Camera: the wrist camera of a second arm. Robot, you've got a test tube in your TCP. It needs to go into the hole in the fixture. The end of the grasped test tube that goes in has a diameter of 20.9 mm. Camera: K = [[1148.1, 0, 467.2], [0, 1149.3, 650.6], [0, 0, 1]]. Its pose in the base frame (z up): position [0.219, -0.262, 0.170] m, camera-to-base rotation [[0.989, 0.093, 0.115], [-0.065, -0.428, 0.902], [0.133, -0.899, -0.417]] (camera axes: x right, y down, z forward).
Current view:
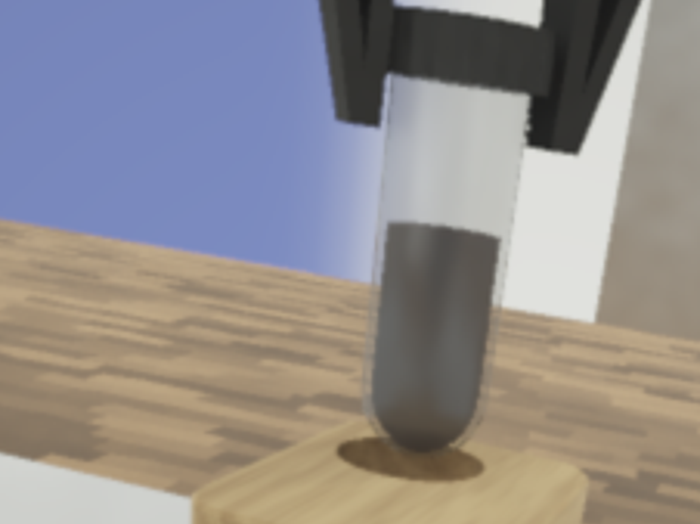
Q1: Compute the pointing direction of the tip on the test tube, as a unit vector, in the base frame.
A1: [0.00, -0.01, -1.00]
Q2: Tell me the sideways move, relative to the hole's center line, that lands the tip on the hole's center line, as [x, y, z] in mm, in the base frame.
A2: [-1.2, -1.7, 0.0]
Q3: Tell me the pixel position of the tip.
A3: (417, 454)
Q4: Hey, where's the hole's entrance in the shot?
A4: (410, 458)
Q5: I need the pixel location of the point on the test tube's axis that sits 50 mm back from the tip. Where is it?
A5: (456, 128)
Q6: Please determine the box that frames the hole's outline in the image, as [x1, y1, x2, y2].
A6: [335, 437, 484, 481]
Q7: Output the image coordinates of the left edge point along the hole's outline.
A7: (336, 448)
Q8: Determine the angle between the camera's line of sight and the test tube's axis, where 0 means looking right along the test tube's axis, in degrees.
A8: 75°
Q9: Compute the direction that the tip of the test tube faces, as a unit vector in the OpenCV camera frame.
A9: [-0.13, 0.90, 0.41]
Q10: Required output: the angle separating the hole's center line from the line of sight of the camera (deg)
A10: 74°
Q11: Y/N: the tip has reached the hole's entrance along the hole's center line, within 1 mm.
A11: yes
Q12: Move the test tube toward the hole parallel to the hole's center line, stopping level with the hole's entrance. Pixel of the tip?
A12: (417, 456)
